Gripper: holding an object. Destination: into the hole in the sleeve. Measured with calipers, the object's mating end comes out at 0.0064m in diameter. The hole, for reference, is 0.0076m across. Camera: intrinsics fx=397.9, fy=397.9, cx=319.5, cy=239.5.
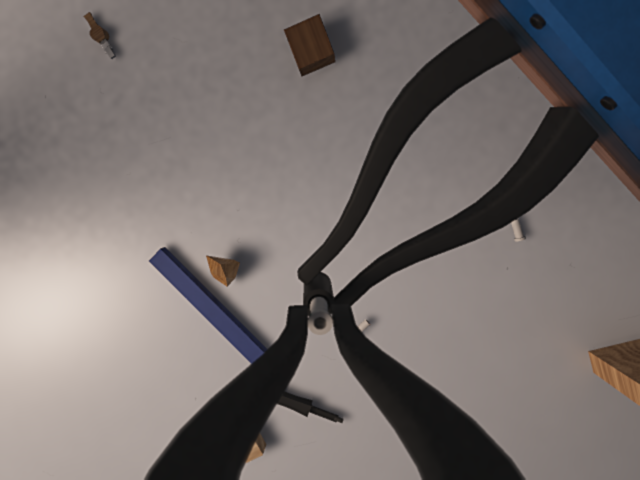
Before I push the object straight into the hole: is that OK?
Yes. It's lined up and straight, so guide it straight in.
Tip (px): (318, 304)
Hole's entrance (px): (318, 304)
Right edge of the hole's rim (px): (328, 303)
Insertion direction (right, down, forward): [-0.03, -0.21, 0.98]
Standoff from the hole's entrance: 0.4 mm
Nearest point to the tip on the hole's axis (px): (318, 304)
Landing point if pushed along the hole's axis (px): (318, 304)
